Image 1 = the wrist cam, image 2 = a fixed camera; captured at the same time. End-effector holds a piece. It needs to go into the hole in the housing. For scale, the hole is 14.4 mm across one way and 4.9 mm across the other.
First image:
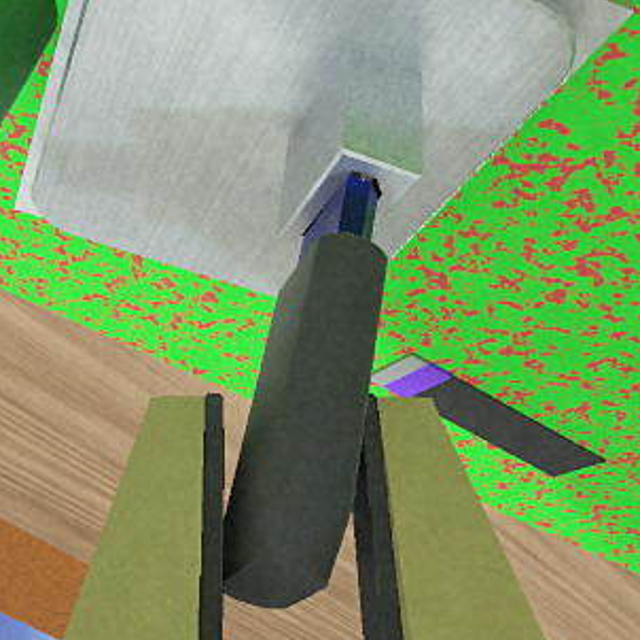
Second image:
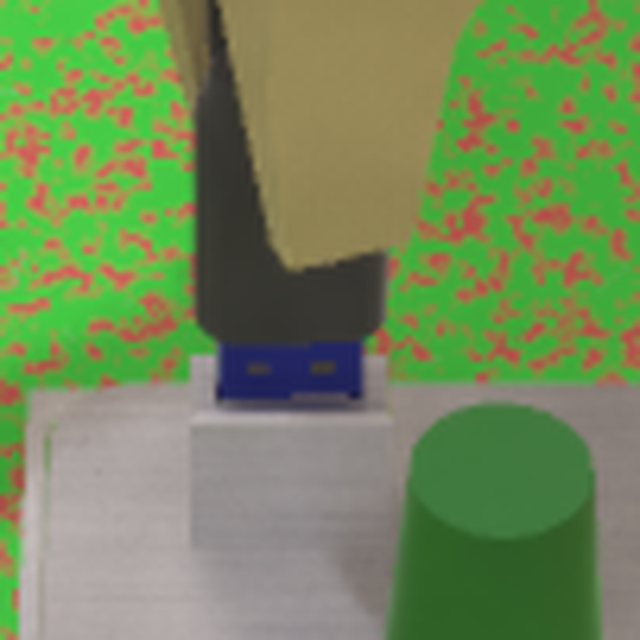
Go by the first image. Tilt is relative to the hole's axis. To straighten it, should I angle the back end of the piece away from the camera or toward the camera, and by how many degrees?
Away from the camera, 2 degrees
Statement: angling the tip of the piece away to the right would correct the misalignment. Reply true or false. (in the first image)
false
